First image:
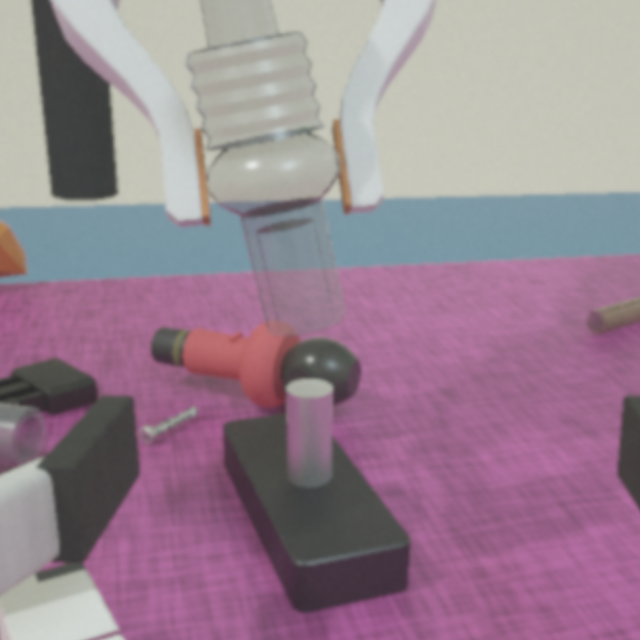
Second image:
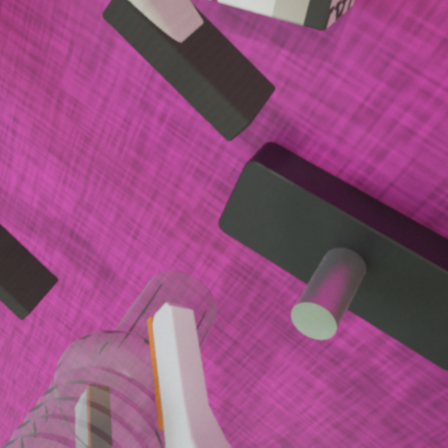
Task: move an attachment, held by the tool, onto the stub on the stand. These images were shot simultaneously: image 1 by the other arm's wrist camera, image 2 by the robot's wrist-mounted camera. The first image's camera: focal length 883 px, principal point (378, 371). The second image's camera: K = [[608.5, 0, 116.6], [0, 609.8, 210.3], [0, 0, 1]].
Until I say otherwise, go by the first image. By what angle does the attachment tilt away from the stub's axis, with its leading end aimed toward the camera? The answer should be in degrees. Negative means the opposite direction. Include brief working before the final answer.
If it were straight, the attachment would be seen about 70° from end-on
It's seen about 74° from end-on
Its rear end leans 74 - 70 = 4° away from the camera, so its leading end points toward the camera
Answer: 4
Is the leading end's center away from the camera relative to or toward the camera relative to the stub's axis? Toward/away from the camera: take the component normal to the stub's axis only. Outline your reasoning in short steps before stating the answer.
The first image: leading end at (306, 323), stub at (309, 388)
The second image: leading end at (180, 303), stub at (313, 321)
Let g be the gap along the axis, d the offset away from the first image's camera, and s the offset to the right in the first image
s ≈ -0.7 mm
In the first image it looks 13.4 mm out along the axis: 0.92 g + 0.4 d = 13.4
In the second image it looks -25.7 mm across the axis (right is positive): 0.92 d - 0.39 s = -25.7
Solving: g = 26.8 mm, d = -28.2 mm
Answer: Toward
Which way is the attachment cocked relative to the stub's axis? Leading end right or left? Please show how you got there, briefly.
Leading end at (306, 323)
50 mm back along its center line: (251, 73)
If it were straight, that would be at (307, 69)
The difference has a component of 56.9 px left
At about 5.39 px/mm, that's 56.9 / 5.39 = 10.6 mm
Its rear end leans asin(10.6 / 50) = 12° that way, so its leading end points right
Answer: Right
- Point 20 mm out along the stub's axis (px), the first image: (310, 311)
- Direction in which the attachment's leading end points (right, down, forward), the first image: [0.18, 0.92, 0.34]
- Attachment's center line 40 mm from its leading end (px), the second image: (102, 433)
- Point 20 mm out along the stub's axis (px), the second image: (283, 376)
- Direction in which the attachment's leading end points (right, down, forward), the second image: [0.41, -0.41, 0.81]
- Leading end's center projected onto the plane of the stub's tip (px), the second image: (233, 238)
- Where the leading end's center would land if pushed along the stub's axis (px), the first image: (306, 439)
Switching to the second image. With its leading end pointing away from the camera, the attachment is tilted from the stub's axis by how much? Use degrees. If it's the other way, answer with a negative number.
11
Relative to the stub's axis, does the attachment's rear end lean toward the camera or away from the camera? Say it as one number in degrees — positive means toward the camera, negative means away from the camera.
11
